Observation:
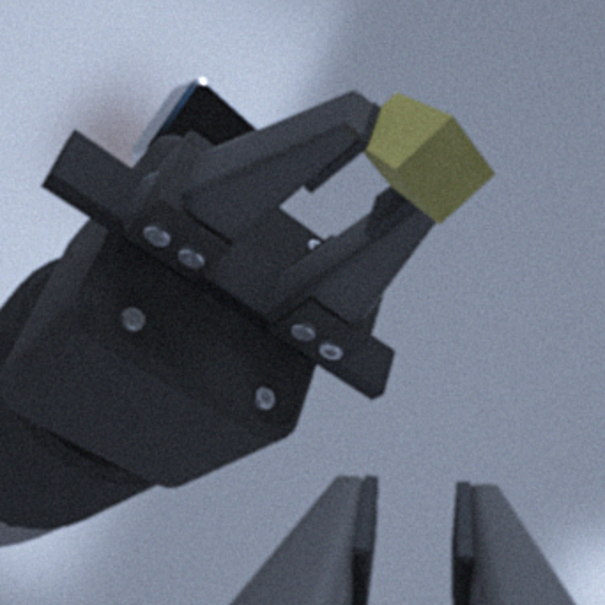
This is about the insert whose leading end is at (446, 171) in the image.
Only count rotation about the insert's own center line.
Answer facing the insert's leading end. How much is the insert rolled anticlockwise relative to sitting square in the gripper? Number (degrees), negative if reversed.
-11
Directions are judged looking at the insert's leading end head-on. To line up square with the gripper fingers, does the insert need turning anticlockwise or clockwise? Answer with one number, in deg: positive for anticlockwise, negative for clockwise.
11
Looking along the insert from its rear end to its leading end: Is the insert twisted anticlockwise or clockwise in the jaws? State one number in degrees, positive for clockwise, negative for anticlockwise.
-11
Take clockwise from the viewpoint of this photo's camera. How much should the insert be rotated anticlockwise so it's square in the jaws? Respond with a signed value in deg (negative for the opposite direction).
11
